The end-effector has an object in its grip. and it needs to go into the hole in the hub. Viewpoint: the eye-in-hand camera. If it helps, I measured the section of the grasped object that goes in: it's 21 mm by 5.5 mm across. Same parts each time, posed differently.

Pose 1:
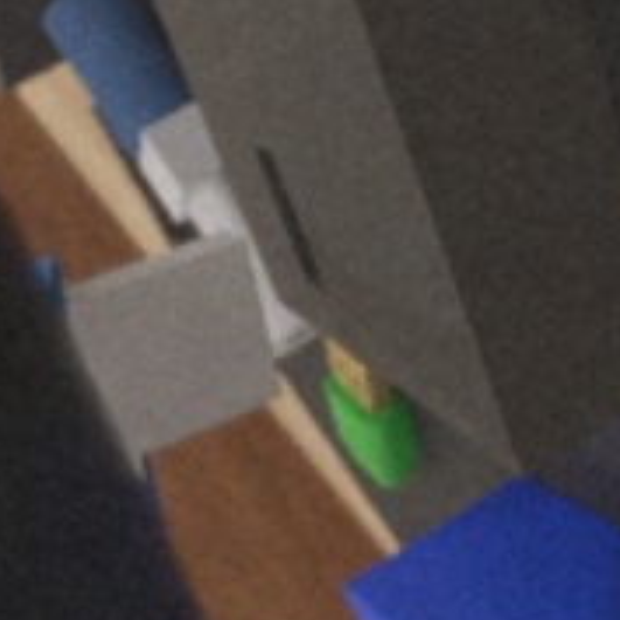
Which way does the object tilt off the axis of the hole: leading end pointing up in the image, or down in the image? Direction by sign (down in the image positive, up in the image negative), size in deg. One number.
8

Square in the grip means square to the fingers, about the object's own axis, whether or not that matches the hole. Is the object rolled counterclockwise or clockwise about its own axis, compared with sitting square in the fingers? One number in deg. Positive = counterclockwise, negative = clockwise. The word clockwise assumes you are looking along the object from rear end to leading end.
4

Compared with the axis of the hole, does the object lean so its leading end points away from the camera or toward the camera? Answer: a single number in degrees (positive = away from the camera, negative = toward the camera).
7
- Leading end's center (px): (255, 312)
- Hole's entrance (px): (290, 220)
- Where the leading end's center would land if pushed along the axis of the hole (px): (327, 270)

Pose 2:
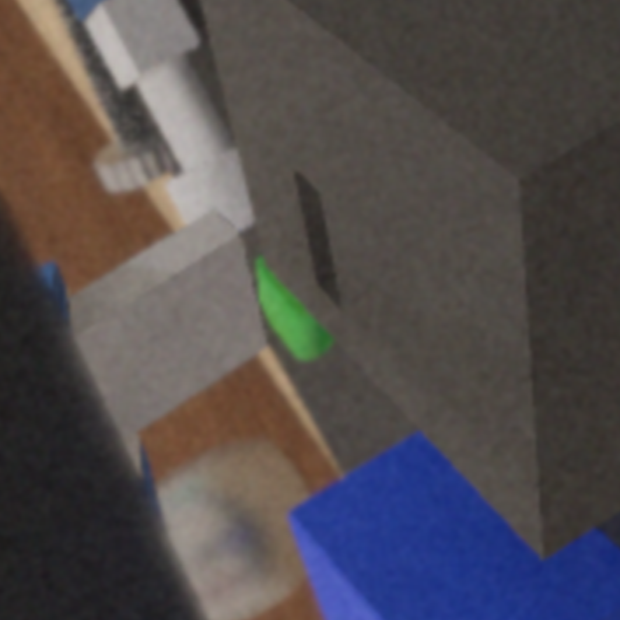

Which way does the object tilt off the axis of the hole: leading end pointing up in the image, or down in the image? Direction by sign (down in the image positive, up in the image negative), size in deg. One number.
-3

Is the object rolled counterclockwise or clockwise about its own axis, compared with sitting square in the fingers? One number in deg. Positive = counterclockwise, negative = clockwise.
-21

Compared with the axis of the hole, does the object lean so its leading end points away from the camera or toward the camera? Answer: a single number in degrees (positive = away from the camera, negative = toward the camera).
2
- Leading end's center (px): (243, 278)
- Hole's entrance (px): (318, 241)
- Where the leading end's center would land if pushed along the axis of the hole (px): (311, 239)

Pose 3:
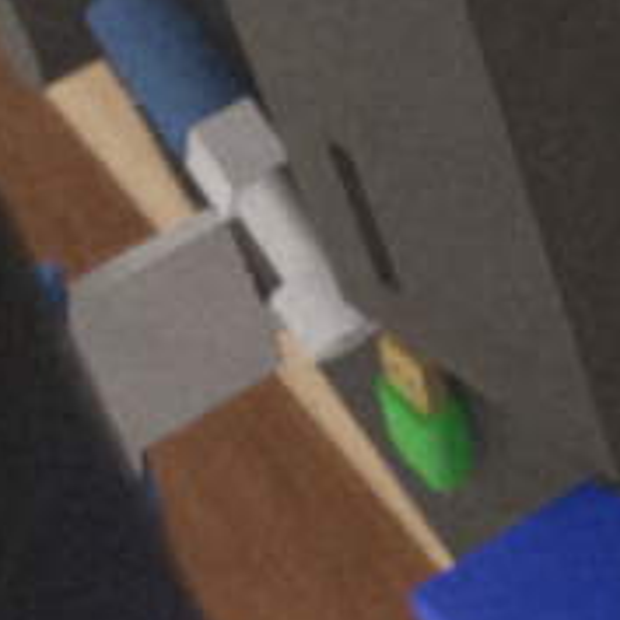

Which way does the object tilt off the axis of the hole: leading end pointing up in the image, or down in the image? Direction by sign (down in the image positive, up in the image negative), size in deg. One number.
0

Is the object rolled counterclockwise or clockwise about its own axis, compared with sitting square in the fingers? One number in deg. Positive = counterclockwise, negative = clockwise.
0

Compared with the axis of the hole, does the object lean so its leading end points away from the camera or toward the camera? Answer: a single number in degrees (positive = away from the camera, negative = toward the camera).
0
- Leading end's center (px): (248, 285)
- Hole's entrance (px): (364, 218)
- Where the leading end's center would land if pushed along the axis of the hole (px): (364, 218)

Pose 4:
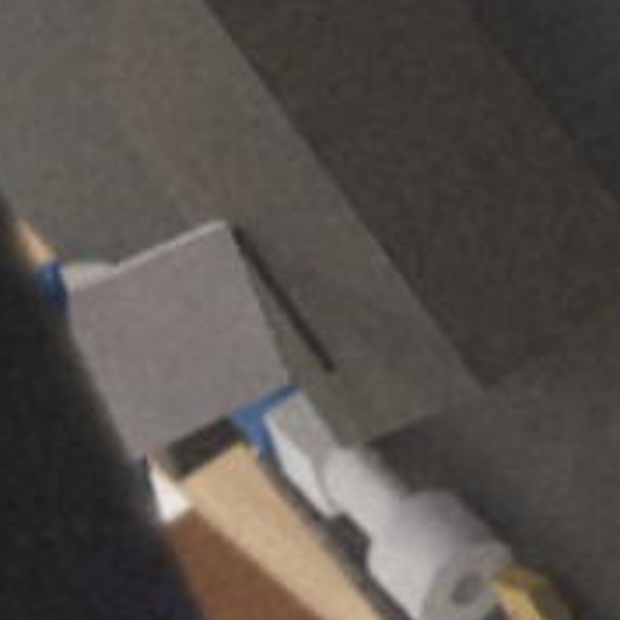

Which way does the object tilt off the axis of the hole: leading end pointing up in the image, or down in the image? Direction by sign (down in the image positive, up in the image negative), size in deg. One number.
7

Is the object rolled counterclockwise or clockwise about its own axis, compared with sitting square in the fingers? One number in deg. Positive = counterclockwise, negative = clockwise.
15

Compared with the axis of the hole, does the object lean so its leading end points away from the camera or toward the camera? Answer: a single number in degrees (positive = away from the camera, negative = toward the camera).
4
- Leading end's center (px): (252, 301)
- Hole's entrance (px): (282, 299)
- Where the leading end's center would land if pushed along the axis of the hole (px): (275, 286)

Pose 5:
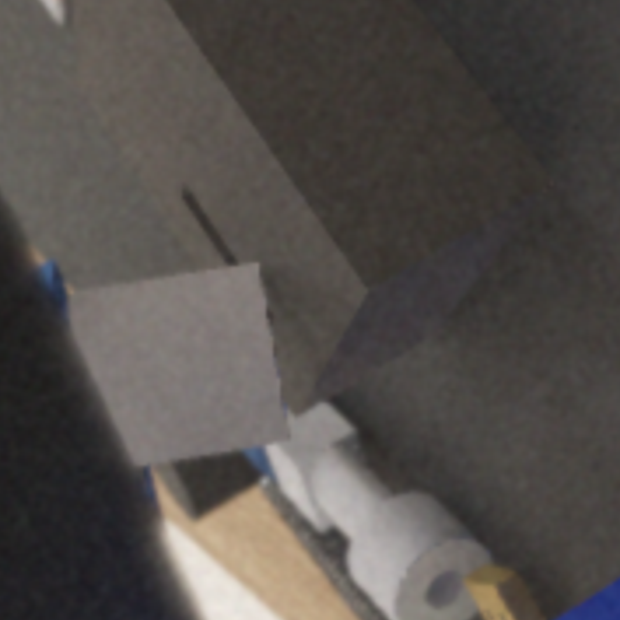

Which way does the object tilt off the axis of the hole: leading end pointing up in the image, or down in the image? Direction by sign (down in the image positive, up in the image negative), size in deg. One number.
20

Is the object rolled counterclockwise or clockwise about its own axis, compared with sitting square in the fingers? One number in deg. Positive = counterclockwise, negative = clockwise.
27

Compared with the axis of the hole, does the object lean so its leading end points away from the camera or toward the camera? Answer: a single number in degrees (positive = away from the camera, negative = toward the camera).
-5
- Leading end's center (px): (271, 350)
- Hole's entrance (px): (226, 255)
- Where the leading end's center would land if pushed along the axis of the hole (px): (298, 334)

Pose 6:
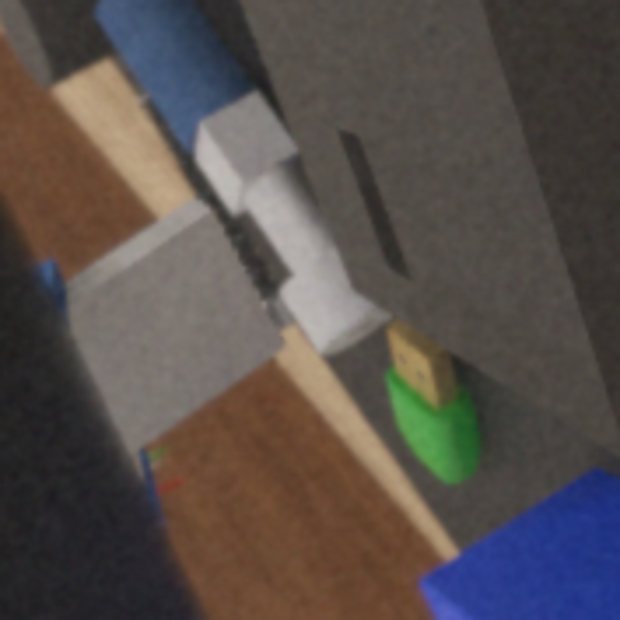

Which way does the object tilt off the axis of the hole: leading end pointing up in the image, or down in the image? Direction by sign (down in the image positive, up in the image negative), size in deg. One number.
-5

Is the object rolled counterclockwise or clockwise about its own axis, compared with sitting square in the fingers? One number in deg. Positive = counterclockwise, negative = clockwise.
0

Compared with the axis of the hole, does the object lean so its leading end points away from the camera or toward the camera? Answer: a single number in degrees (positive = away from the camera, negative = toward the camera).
-3
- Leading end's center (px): (242, 271)
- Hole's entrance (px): (374, 205)
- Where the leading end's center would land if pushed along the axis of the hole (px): (375, 194)

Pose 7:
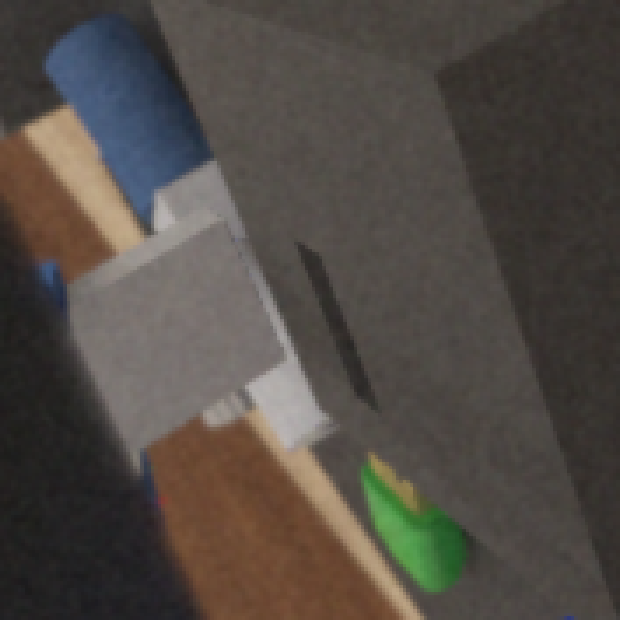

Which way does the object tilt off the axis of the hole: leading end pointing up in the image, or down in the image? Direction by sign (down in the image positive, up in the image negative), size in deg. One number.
-1

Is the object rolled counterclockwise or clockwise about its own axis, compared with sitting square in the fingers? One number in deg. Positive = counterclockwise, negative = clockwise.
0

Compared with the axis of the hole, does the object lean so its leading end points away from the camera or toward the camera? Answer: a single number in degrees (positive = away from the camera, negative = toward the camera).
-2
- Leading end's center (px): (247, 282)
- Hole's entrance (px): (338, 328)
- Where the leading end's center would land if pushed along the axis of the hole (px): (258, 276)
